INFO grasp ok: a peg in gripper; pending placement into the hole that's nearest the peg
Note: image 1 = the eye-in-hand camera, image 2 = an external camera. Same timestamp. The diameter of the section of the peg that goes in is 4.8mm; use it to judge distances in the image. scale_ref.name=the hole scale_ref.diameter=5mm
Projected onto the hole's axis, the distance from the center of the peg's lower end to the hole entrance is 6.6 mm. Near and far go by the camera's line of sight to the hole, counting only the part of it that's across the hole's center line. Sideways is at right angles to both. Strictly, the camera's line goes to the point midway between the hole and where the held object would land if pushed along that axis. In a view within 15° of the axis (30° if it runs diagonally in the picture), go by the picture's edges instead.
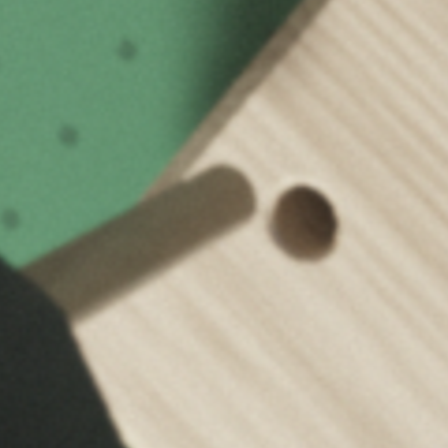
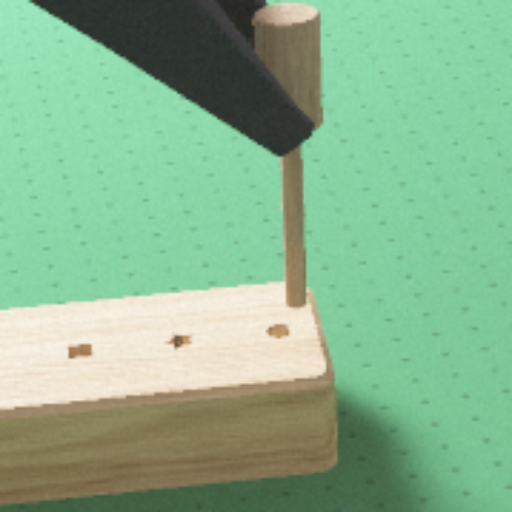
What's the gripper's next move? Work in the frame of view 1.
Swing the peg's back end 5° toward the viewer, pivoting on its tip. Move the peg 0.39 cm toward the bottom of the picture and 0.14 cm toward the viewer. Then push it straight in.
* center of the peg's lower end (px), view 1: x=226, y=197
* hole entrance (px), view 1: x=303, y=219
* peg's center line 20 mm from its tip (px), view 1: x=92, y=272
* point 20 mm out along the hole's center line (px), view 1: x=199, y=283
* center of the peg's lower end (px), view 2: x=296, y=303
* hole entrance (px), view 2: x=279, y=330
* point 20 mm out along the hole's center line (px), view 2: x=275, y=254
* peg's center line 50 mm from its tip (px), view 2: x=289, y=96
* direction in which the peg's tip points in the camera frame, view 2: [0.05, 0.89, 0.46]
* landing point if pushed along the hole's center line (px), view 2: x=297, y=328
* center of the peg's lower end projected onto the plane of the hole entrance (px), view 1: x=259, y=179
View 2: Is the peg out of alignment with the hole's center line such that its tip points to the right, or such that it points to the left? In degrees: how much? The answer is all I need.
left, 1°
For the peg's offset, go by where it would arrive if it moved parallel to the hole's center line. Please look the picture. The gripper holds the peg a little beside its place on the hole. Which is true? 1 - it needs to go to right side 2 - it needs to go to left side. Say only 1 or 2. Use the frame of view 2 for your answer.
2
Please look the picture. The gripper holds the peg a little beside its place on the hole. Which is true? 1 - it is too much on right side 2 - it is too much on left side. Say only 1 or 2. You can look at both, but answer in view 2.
1
